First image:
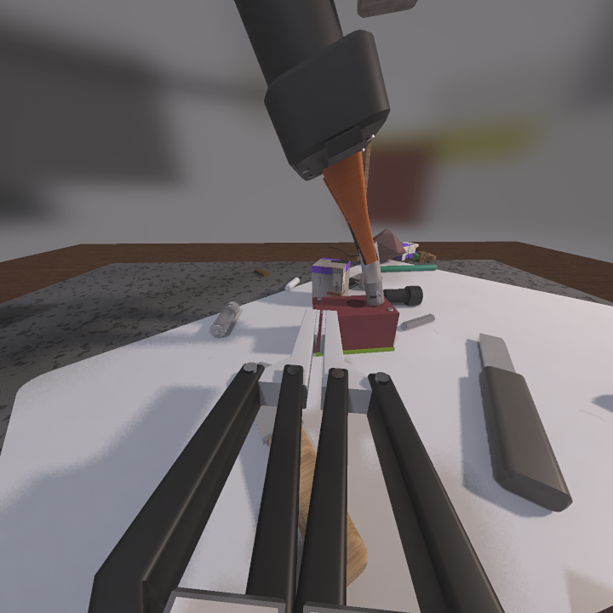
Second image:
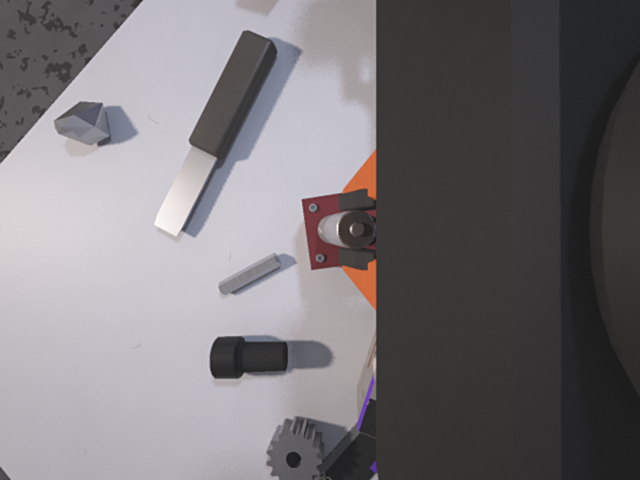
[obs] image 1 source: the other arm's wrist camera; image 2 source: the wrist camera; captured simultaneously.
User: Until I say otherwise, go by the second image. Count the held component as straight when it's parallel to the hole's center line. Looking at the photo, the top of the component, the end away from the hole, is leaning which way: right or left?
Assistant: right
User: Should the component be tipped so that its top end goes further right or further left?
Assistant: left
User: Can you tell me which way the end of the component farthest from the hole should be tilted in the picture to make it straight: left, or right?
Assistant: Left
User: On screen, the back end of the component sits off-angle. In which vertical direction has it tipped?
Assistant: Down
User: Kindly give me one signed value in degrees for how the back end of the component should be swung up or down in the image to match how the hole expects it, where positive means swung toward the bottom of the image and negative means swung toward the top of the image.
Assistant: -2°
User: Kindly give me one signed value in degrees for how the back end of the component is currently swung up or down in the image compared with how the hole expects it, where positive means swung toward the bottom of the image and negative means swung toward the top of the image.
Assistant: +2°
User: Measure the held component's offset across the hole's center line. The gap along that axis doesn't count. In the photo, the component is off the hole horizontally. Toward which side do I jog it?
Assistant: The right side
